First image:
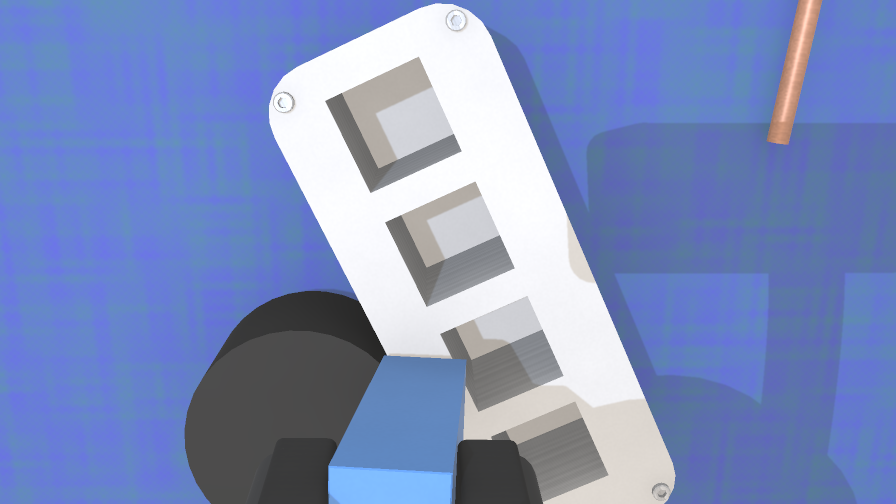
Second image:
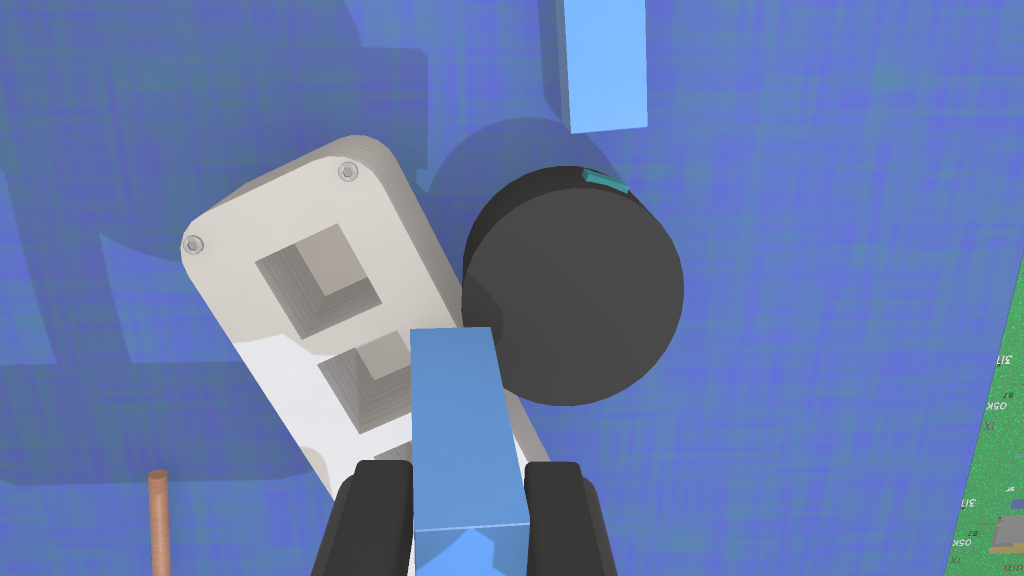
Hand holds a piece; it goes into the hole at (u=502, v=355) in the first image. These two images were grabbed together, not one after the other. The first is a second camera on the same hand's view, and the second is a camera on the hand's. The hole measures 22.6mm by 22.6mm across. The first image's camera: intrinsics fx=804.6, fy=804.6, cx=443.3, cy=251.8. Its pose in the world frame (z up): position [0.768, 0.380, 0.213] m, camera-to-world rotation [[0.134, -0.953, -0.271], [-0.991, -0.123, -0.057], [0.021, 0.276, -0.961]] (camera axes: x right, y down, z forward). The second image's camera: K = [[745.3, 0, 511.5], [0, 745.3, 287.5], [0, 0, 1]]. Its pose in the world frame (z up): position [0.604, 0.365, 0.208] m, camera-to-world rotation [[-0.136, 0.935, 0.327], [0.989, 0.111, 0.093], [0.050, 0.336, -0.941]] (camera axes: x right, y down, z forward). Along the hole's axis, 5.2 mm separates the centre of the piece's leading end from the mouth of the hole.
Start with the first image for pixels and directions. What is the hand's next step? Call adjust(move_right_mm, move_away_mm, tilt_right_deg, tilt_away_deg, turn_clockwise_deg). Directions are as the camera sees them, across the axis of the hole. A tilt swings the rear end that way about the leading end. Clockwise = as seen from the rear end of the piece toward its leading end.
adjust(19.6, -6.2, 4, 8, -26)
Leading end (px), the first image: (423, 397)
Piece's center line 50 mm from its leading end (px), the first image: (399, 488)
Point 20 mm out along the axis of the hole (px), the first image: (510, 392)
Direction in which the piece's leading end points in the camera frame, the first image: [0.06, -0.14, 0.99]
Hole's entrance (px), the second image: (377, 383)
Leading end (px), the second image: (450, 361)
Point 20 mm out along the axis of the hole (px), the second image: (367, 422)
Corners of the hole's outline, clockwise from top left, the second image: (316, 364), (396, 328), (436, 401), (359, 434)
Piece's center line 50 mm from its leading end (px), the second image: (465, 506)
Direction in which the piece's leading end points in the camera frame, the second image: [-0.13, -0.46, 0.88]
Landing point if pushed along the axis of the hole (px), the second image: (450, 352)
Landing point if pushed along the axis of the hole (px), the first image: (423, 387)
